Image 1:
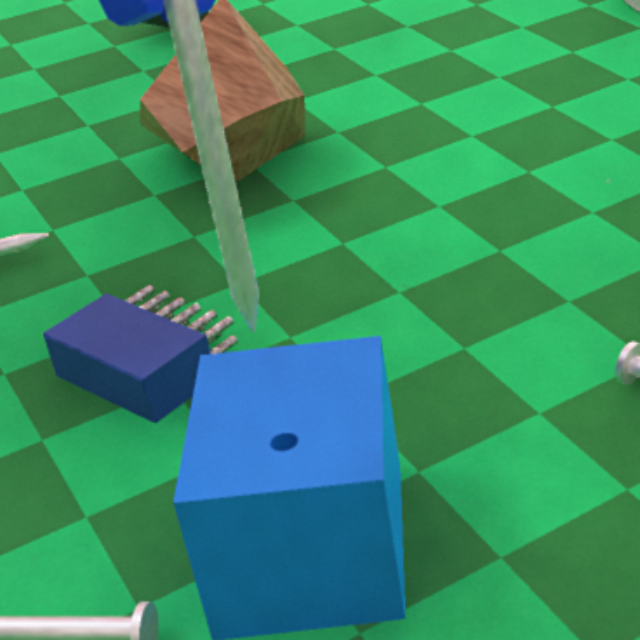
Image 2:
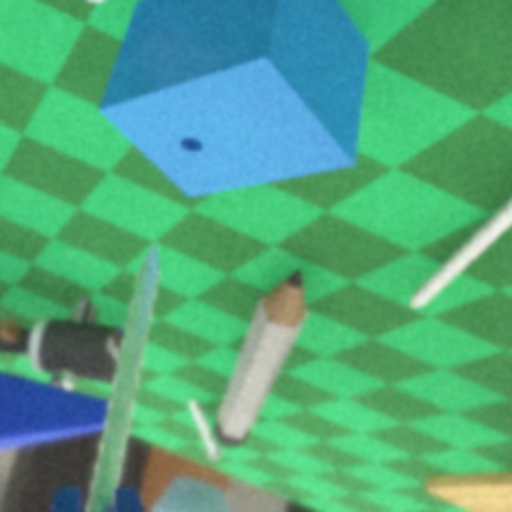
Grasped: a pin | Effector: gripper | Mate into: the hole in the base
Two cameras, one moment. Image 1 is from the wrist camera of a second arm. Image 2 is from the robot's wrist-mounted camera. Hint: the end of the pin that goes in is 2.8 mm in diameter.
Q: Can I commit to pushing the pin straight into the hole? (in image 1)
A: No. Tilt the pin's back end 5.6° to the near side, pivoting on its tip. Move the pin 0.7 mm right and 1.3 mm to the far side. Then guide it straight in.
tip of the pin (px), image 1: [253, 330]
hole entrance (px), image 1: [284, 441]
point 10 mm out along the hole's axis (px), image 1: [269, 370]
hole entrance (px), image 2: [191, 144]
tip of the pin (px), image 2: [154, 244]
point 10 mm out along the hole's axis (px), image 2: [176, 204]
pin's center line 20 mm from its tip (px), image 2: [124, 389]
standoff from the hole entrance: 16.2 mm
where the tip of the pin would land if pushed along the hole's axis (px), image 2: [181, 145]
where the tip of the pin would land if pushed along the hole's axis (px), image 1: [279, 450]
